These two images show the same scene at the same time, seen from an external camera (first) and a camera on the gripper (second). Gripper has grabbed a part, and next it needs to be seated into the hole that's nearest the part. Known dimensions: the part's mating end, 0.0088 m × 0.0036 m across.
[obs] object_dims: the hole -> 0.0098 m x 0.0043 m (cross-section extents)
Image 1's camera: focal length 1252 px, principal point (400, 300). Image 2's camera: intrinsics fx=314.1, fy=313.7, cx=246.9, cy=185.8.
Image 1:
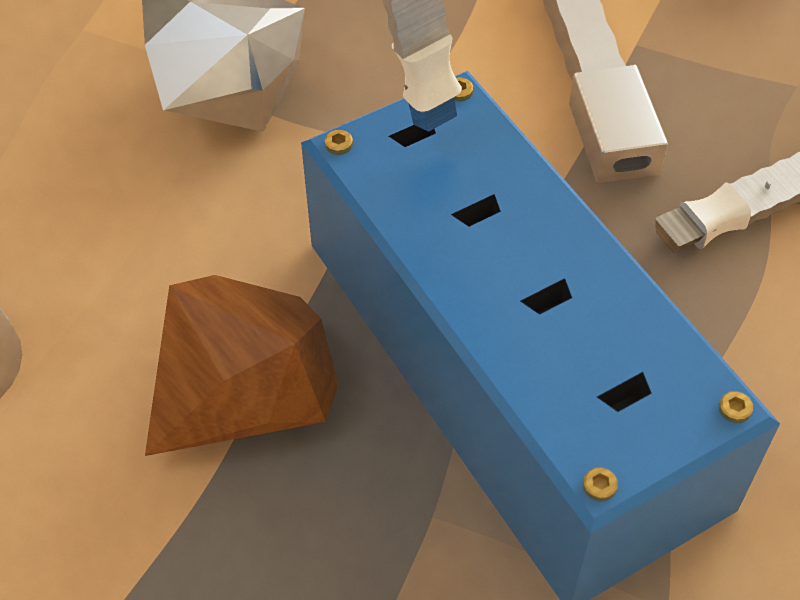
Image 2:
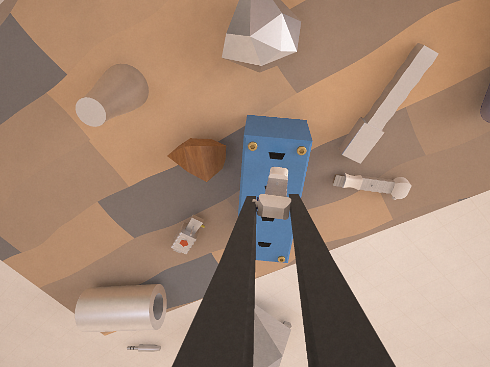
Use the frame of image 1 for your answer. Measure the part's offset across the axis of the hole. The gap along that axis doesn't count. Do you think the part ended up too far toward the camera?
Yes

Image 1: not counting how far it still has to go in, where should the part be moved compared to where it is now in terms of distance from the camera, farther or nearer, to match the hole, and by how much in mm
farther, 3 mm

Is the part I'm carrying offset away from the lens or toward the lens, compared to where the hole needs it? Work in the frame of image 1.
It's offset toward the lens.

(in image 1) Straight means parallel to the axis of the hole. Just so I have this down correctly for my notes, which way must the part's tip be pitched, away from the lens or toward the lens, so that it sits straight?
Away

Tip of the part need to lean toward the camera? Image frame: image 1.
No

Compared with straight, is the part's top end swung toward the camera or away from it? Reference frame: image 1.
The top end is swung away from the camera.

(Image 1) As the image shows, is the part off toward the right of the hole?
Yes

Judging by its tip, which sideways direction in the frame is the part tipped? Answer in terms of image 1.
Right

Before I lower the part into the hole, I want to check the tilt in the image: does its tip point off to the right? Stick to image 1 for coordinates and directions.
Yes

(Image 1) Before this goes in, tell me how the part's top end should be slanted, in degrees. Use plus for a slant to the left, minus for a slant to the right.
-10°
